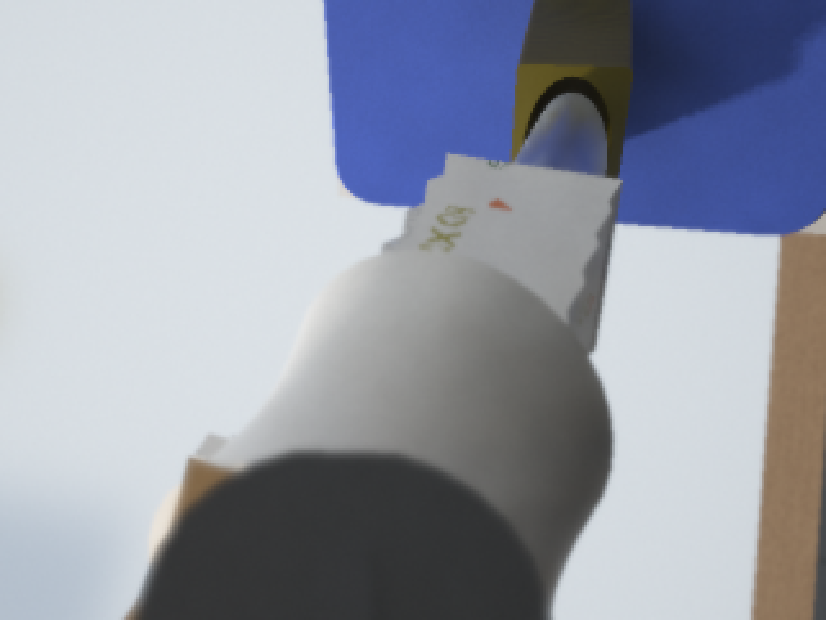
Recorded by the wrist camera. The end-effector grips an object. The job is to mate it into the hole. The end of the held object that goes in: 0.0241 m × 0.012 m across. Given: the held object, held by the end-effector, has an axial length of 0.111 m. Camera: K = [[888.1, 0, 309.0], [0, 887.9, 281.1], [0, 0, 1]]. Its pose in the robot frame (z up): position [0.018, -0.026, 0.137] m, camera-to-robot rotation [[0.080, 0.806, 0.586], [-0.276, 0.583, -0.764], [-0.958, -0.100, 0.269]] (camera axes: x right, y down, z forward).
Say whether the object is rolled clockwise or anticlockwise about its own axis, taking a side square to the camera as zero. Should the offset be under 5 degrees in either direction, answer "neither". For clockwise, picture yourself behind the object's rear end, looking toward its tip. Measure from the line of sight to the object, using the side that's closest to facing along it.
anticlockwise

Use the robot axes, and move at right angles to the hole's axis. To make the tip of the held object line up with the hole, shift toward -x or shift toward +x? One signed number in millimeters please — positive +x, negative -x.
0.0

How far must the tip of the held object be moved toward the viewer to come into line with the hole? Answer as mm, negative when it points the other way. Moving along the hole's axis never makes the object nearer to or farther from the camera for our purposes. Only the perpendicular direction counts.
0.0

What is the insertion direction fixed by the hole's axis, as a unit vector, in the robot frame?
[0.00, -1.00, 0.00]

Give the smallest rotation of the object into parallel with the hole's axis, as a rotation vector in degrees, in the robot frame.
[-9, 0, -1]

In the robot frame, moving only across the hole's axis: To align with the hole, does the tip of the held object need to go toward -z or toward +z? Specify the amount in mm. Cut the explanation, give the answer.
+z, 0.5 mm

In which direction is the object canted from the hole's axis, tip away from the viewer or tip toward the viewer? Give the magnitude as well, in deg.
away, 0.8 degrees

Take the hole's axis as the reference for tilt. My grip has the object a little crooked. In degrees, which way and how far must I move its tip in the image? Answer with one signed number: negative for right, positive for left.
9.2°

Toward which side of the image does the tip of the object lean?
Right
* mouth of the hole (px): (565, 152)
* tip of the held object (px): (567, 162)
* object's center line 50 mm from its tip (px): (472, 360)
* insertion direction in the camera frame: [0.28, -0.58, 0.76]
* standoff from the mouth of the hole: 3.2 mm
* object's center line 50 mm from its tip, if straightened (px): (543, 378)
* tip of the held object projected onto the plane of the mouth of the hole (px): (568, 152)
